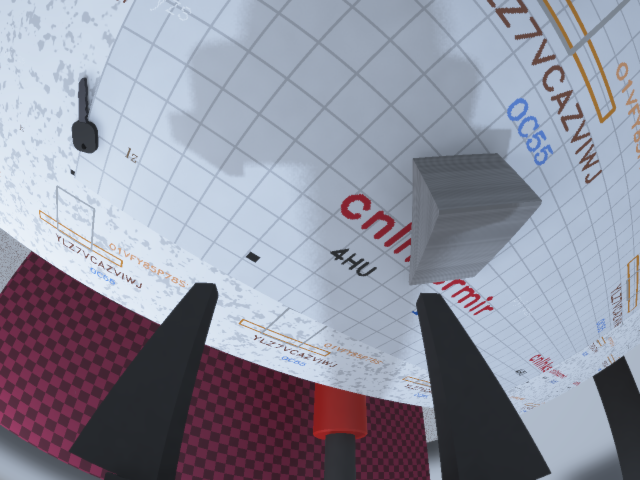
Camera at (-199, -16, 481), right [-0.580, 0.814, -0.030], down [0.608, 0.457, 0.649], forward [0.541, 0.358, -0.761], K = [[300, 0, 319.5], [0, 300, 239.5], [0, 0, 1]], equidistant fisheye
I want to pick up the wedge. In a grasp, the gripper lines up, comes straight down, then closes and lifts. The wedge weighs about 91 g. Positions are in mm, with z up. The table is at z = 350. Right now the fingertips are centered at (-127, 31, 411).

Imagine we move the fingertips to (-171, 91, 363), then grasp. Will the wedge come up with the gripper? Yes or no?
Yes

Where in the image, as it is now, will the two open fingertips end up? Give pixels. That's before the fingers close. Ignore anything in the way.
(392, 215) and (519, 224)

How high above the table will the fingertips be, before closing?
13 mm

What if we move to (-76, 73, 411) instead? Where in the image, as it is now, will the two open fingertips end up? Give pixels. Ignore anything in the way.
(256, 365) and (396, 370)

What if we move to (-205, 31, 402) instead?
(342, 109) and (565, 148)

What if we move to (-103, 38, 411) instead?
(212, 322) and (385, 331)

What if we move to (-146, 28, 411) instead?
(227, 256) and (451, 265)
